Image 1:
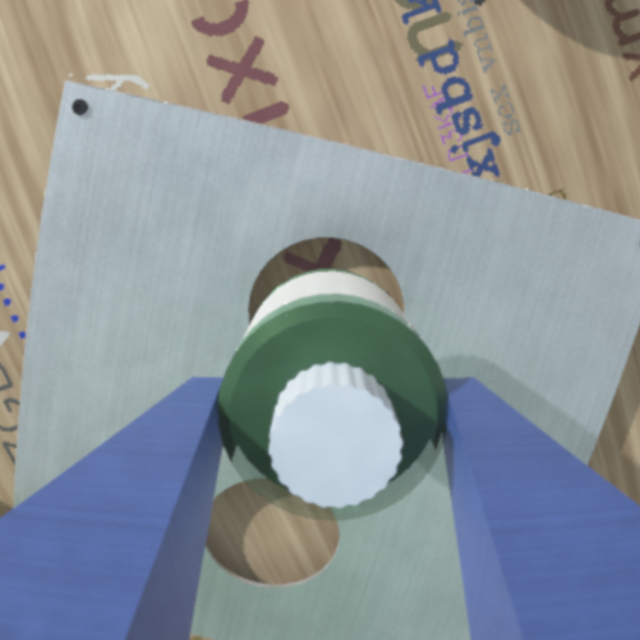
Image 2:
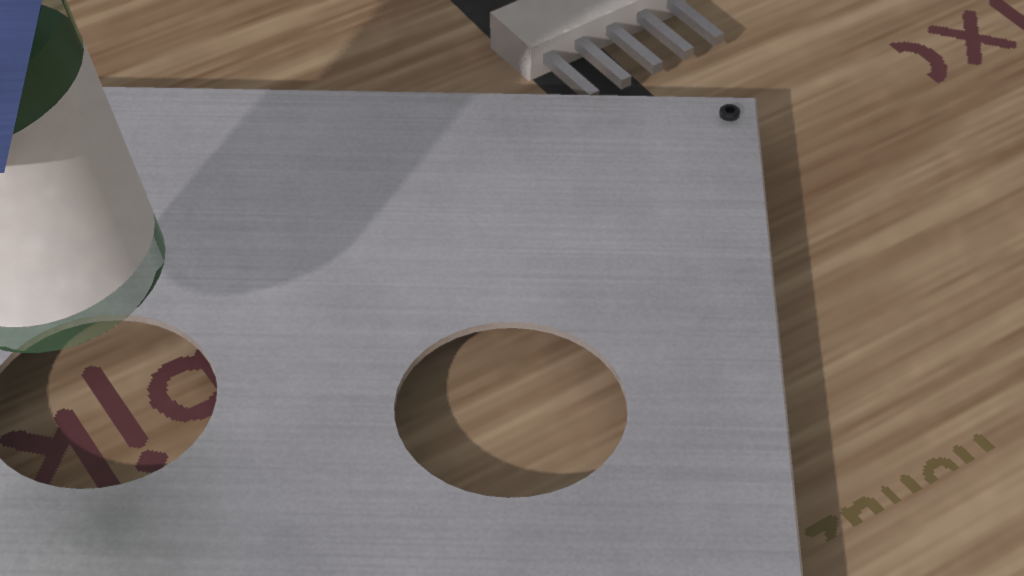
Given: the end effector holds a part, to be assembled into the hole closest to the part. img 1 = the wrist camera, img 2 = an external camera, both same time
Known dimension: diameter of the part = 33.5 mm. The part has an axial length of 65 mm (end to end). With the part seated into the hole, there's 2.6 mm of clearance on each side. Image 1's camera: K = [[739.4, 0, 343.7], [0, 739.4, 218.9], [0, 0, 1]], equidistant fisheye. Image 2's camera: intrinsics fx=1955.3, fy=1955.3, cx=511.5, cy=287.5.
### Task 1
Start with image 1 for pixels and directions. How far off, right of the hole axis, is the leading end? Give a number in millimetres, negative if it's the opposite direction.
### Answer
0.8
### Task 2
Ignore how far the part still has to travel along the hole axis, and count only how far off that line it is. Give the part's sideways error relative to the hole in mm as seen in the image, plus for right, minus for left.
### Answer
+0.8 mm
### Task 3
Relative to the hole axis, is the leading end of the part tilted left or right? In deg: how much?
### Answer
left, 0.8°
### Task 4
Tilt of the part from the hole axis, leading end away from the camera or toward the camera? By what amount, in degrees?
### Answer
away, 9.4°
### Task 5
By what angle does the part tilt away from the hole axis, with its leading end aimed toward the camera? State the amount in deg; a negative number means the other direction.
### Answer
-9.4
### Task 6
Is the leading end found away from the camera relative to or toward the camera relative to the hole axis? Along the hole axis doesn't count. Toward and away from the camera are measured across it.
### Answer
toward
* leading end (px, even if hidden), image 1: [329, 346]
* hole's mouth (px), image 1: [326, 313]
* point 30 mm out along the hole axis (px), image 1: [325, 358]
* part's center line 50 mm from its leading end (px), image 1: [333, 414]
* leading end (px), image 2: [65, 281]
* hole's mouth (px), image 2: [100, 397]
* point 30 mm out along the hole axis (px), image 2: [71, 269]
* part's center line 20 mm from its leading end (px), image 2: [21, 189]
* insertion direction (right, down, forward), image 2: [0.00, 0.71, 0.71]
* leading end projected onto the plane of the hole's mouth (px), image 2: [91, 395]
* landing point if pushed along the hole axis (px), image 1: [329, 308]
